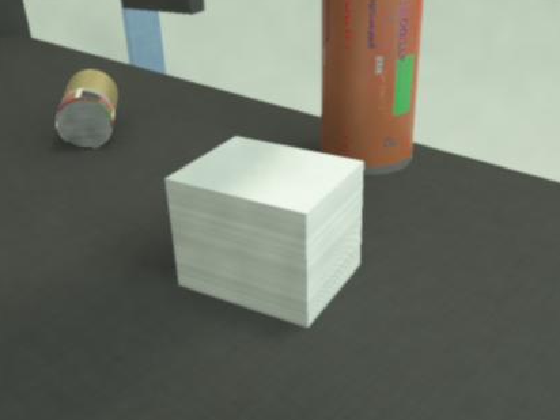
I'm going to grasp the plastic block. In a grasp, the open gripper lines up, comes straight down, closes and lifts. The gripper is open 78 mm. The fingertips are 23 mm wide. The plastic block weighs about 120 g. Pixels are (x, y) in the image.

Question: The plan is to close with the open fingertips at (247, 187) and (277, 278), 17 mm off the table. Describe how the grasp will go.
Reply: A finger hits the plastic block on the way in.
